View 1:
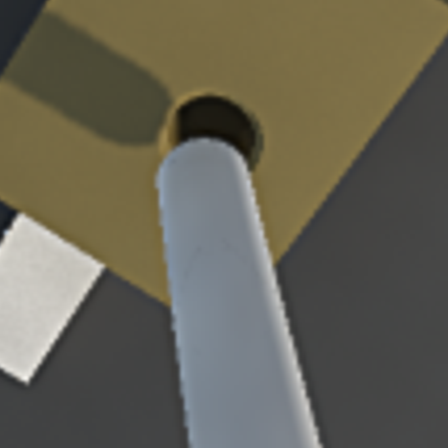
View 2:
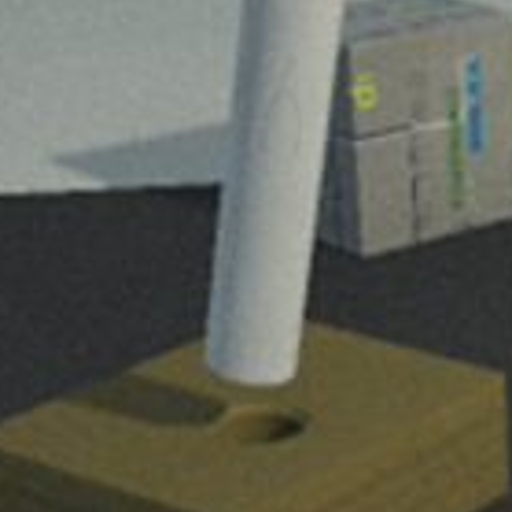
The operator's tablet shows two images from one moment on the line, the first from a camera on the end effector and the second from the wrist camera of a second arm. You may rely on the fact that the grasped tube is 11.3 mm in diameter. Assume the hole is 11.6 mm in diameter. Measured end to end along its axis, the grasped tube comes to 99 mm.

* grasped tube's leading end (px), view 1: (203, 180)
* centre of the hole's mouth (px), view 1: (210, 139)
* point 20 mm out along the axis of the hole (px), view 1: (189, 203)
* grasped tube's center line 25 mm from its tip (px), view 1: (222, 283)
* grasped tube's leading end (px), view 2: (250, 363)
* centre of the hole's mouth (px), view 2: (257, 422)
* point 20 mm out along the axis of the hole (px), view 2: (243, 276)
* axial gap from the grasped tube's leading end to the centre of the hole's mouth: 9 mm
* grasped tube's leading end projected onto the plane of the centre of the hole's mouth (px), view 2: (256, 428)
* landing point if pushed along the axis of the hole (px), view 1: (211, 152)
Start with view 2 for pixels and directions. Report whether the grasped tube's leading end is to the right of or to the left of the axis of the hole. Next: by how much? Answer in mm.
0 mm
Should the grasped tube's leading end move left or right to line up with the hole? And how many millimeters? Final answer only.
0 mm
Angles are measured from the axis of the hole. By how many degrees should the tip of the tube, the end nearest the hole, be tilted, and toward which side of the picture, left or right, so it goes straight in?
10.9° to the right
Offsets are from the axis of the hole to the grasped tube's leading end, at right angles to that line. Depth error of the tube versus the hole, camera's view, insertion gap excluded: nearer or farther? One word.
nearer
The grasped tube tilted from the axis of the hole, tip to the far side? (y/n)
yes
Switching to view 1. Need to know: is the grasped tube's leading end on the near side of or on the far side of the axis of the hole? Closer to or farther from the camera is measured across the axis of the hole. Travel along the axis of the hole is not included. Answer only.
far side
